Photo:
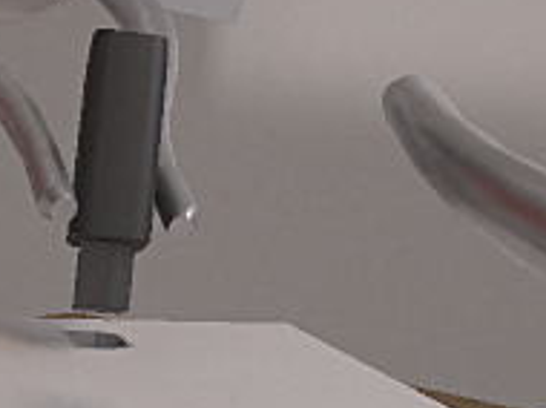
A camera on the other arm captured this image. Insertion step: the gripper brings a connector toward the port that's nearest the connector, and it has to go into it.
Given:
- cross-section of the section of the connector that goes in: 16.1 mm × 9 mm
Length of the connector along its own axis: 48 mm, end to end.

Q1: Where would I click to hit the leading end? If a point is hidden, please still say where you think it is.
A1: [100, 310]

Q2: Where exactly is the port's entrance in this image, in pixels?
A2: [98, 339]

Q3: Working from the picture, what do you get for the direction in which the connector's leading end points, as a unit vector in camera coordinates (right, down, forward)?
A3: [-0.09, 0.97, -0.21]

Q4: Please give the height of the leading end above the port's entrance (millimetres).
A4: 6.8 mm

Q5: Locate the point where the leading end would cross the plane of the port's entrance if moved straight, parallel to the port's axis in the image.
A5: [97, 349]

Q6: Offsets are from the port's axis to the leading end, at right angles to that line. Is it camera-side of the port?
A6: Yes.

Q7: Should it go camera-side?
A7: No.

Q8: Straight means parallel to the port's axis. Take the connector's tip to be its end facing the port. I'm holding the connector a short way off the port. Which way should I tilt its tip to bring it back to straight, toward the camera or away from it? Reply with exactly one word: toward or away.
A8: away

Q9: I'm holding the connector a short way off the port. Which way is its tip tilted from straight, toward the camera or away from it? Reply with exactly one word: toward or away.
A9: toward

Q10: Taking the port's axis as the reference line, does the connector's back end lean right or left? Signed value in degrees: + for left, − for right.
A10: -2
